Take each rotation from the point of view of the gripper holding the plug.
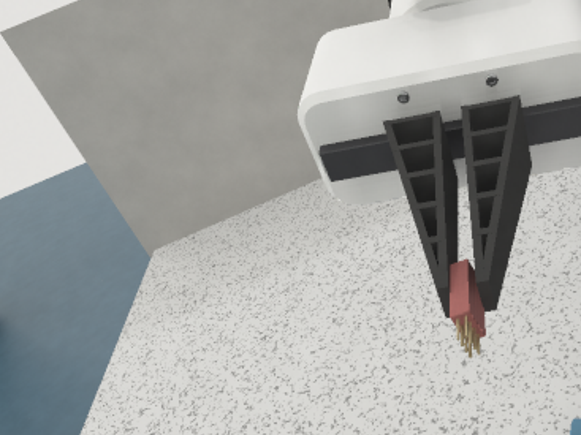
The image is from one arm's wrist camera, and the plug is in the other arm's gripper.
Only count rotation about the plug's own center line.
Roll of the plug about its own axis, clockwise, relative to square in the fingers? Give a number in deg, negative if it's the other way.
+14
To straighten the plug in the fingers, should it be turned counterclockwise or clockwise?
counterclockwise
